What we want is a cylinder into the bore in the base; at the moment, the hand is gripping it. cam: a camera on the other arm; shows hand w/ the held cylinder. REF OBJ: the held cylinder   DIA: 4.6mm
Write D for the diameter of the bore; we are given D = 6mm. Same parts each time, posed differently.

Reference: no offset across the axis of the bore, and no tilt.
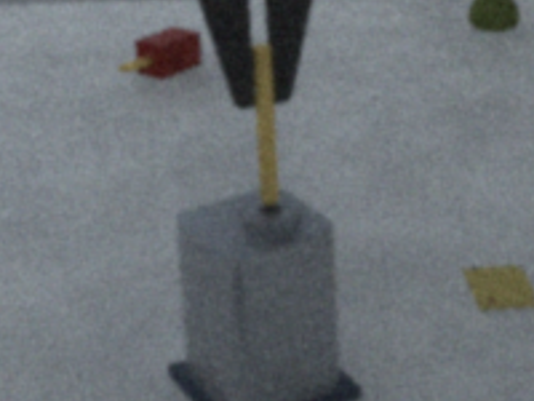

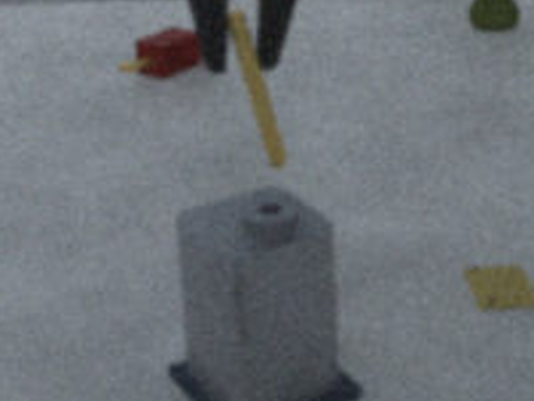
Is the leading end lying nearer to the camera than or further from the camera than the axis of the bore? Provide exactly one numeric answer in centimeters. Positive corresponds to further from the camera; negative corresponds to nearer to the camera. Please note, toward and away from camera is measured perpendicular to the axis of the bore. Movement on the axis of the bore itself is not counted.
-0.10
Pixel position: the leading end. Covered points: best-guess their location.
x=280, y=166
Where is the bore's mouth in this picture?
x=270, y=209

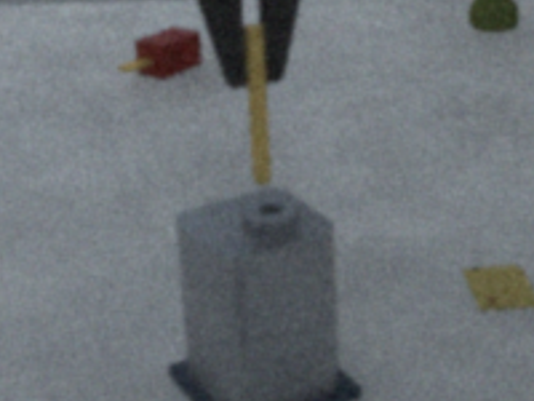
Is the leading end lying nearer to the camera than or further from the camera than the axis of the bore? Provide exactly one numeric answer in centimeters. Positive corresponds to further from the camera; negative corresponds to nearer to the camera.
0.16
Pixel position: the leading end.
x=262, y=184
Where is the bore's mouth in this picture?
x=270, y=209

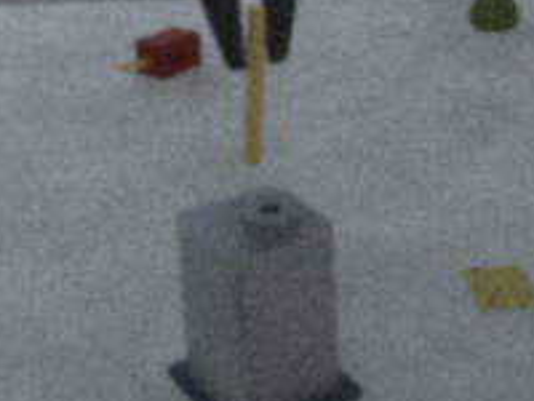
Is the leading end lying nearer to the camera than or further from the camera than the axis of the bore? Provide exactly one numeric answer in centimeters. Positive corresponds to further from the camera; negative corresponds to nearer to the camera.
0.90
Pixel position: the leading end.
x=251, y=165
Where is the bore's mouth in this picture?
x=270, y=209

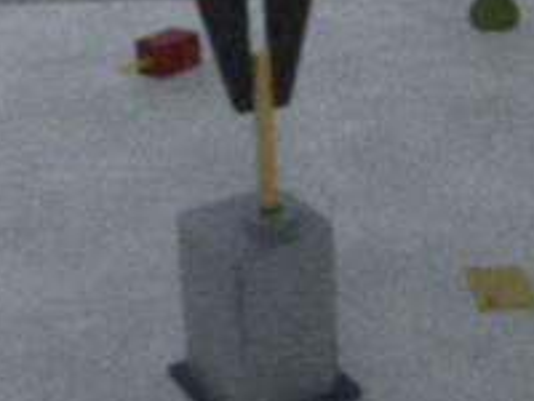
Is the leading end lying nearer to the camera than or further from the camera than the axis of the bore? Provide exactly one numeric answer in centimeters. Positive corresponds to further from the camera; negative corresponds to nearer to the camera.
-0.05
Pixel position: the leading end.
x=268, y=209
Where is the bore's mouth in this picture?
x=270, y=209

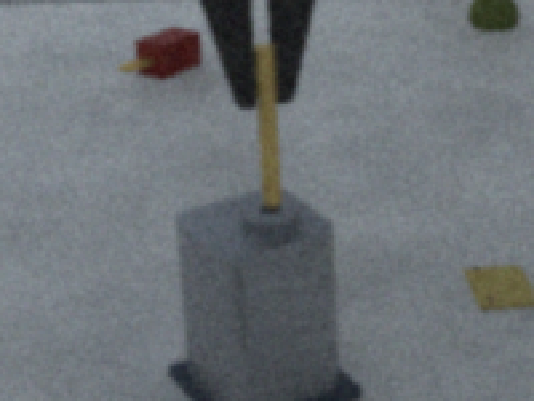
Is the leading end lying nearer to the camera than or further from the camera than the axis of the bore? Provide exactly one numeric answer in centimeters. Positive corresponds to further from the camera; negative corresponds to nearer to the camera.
-0.43
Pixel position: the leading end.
x=272, y=206
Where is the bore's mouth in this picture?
x=270, y=209

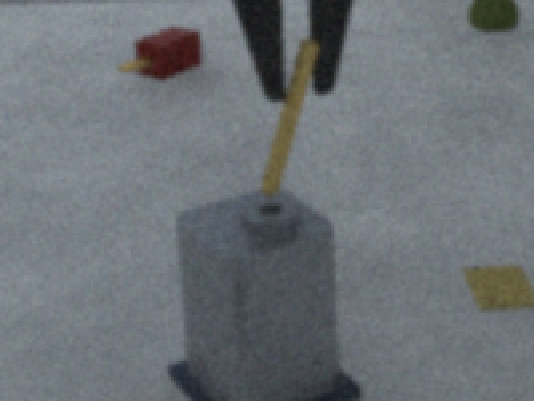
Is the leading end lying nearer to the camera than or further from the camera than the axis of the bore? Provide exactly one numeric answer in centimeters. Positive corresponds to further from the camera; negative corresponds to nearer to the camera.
0.12
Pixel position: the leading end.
x=267, y=195
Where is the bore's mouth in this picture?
x=270, y=209

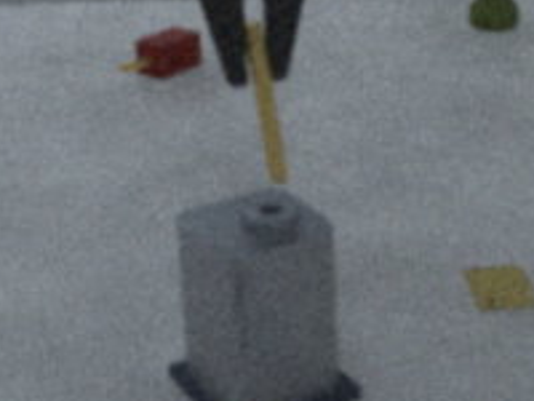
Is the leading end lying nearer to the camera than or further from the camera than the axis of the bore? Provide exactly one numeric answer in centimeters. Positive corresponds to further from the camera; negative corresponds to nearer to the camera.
0.07
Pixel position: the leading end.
x=280, y=183
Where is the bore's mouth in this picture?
x=270, y=209
